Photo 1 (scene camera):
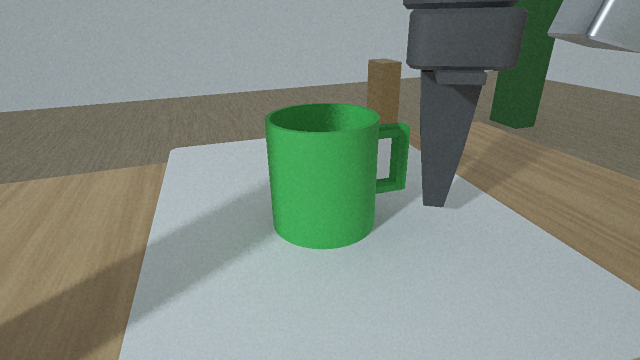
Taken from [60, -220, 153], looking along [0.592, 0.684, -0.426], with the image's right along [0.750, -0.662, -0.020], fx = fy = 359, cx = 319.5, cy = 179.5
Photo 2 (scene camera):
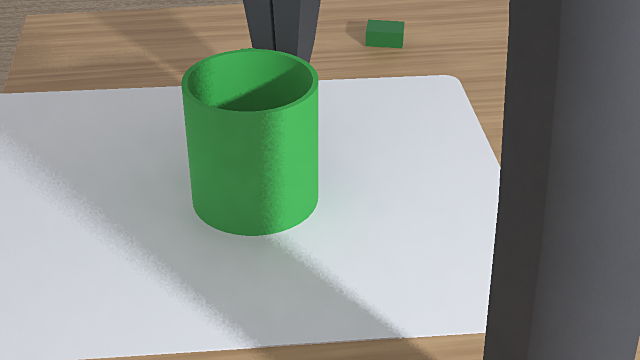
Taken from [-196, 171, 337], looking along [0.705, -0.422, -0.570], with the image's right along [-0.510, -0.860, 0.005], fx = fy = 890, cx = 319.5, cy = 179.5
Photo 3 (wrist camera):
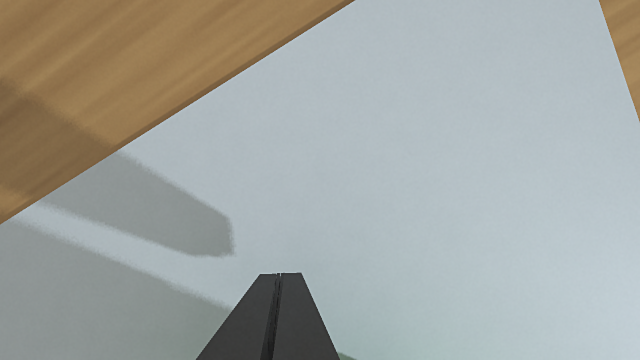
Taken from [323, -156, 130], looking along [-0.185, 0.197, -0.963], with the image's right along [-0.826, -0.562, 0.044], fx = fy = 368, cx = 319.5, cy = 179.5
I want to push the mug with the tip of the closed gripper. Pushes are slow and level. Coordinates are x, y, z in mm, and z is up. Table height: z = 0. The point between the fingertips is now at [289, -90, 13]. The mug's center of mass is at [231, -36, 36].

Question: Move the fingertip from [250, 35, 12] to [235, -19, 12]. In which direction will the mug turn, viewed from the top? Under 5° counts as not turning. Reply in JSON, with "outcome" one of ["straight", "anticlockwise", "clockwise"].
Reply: {"outcome": "straight"}
